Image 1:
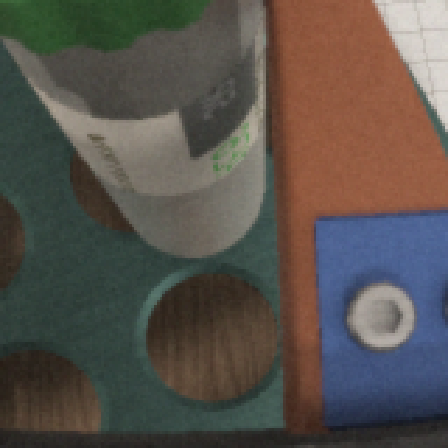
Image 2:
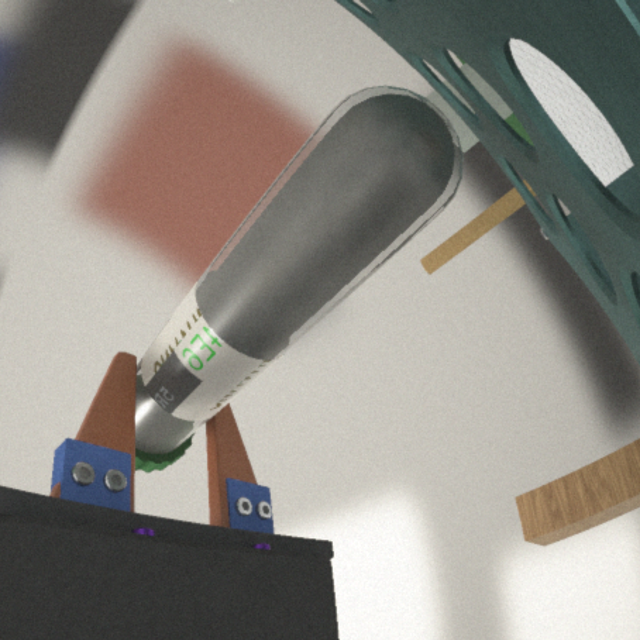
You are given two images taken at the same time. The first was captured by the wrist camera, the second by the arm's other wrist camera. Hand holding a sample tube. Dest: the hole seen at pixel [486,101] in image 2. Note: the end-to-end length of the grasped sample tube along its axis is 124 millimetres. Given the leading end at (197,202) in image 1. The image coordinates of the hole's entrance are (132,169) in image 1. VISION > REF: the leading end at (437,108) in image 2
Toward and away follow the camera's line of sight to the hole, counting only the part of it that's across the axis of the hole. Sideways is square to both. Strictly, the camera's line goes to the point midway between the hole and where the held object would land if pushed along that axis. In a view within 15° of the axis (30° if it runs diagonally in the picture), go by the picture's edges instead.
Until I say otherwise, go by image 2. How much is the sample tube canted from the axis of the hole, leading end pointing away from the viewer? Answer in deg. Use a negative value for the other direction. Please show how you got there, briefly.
If it were straight, the sample tube would be seen about 85° from end-on
It's seen about 88° from end-on
Its back end leans 88 - 85 = 3° away from the viewer, so its leading end points toward the viewer
Answer: -3
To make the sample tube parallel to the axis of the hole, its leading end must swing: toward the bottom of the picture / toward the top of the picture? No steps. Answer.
Down
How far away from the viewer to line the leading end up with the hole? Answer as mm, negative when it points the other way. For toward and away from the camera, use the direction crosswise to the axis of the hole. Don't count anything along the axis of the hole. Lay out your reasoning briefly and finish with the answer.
Image 2: leading end at (437,108), hole at (486,101)
Image 1: leading end at (197,202), hole at (132,169)
Let g be the gap along the axis, d the offset away from image 2's camera, and s the offset downward in image 2
s ≈ -4.8 mm
In image 2 it looks 7.7 mm out along the axis: 0.98 g + 0.17 d = 7.7
In image 1 it looks -9.2 mm out along the axis: 0.26 g + 0.87 d - 0.41 s = -9.2
Solving: g = 10.6 mm, d = -16.0 mm
Answer: 16.0
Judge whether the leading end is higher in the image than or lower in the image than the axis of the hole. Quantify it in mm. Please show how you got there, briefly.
Leading end at (437,108), hole at (486,101)
Gap along the axis ≈ 10.7 mm
Pushed straight in, it lands at (478,72)
Its miss has a component of 27.0 px toward the top of the picture
Scale that way ≈ 5.61 px/mm
Offset = 27.0 / 5.61 = 4.8 mm
Answer: Higher, 4.8 mm
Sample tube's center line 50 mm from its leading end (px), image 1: (172,125)
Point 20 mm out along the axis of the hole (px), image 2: (420,157)
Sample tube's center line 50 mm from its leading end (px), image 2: (274,280)
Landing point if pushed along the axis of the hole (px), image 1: (196,213)
